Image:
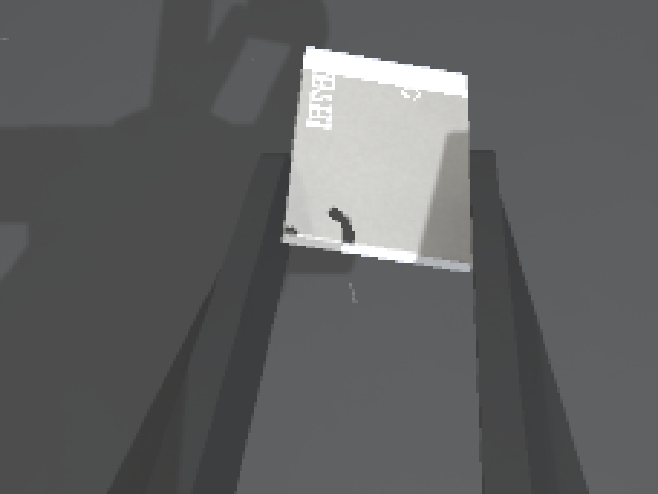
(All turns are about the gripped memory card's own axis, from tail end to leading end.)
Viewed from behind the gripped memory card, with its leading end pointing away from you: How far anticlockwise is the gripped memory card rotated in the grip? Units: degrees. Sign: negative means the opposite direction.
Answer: -16

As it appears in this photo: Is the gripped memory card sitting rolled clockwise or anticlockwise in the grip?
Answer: clockwise

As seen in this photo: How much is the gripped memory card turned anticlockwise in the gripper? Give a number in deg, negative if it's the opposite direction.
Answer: -16
